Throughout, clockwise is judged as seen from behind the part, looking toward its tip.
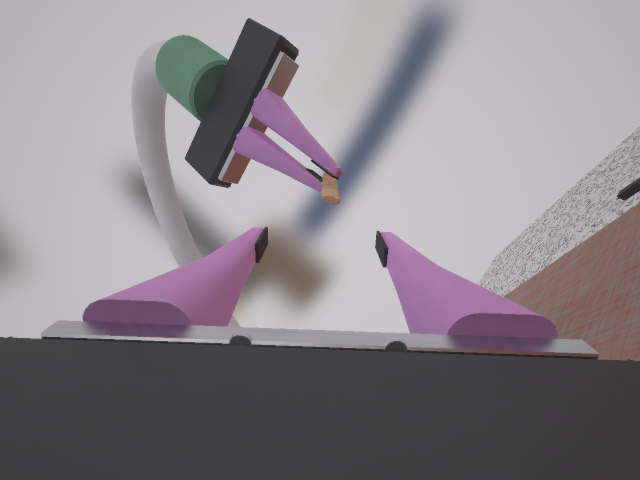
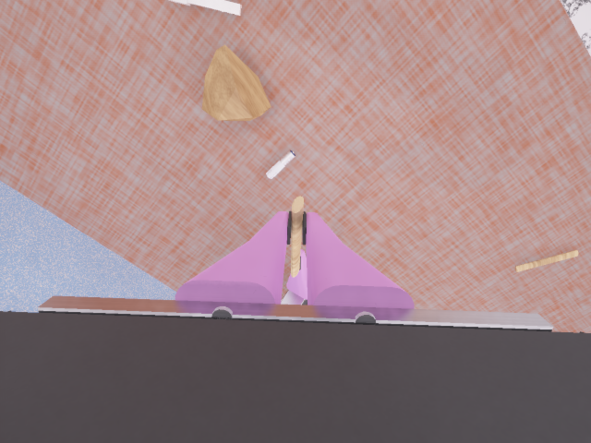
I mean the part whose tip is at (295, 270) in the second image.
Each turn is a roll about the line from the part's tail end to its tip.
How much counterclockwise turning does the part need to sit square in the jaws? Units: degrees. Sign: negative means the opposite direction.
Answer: 16
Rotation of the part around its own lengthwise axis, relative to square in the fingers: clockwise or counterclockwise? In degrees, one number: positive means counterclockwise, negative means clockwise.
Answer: -16
